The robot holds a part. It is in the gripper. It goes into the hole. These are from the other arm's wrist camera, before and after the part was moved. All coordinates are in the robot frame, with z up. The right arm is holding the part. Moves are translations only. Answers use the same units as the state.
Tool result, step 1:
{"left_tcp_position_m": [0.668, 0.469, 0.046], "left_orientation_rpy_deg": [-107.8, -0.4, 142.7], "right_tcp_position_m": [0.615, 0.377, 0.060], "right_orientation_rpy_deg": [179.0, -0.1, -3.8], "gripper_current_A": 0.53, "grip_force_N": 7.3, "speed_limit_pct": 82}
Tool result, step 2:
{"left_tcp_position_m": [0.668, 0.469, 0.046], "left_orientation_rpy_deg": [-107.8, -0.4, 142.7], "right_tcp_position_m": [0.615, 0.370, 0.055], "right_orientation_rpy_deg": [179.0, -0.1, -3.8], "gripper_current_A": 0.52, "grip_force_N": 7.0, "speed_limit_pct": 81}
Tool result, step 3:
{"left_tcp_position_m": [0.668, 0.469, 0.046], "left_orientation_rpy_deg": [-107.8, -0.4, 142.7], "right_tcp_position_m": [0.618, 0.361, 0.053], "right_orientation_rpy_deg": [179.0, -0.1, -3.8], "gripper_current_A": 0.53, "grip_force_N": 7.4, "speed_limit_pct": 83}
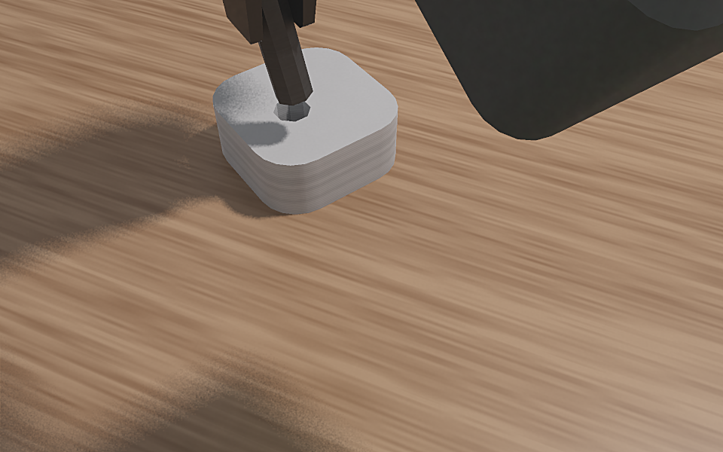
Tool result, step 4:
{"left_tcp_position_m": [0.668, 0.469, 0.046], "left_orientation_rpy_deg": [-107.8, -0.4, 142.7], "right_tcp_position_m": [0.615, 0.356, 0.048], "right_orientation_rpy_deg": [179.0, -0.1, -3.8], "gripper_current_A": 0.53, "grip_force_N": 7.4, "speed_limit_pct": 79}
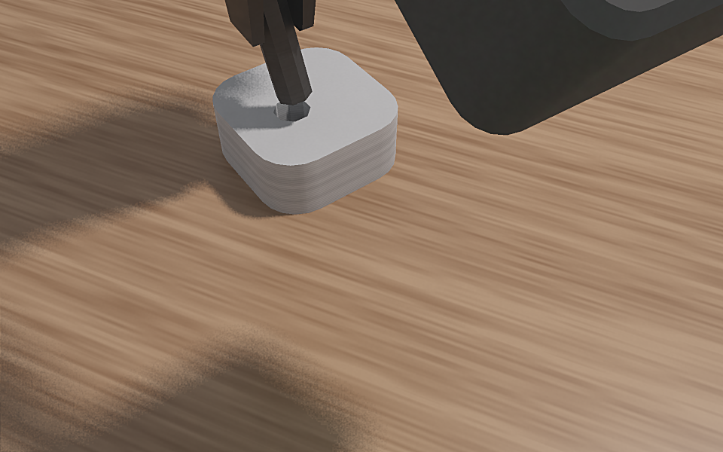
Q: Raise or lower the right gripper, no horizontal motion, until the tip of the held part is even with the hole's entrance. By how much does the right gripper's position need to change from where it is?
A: [0.000, 0.000, -0.007]
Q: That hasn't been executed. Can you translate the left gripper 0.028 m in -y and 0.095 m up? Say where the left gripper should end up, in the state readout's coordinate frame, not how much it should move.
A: [0.668, 0.441, 0.141]
